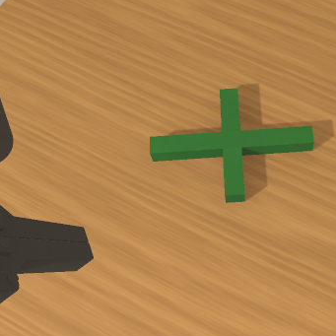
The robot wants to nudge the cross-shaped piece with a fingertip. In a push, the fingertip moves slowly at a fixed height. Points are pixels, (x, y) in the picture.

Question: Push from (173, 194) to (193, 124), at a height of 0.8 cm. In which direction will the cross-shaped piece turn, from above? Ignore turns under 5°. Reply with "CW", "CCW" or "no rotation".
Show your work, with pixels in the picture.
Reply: In the picture, it goes mostly up.
The center of mass is at (232, 143).
The push's line passes left of the center of mass.
Pushing up, left of the center of mass, turns it clockwise.
Answer: CW
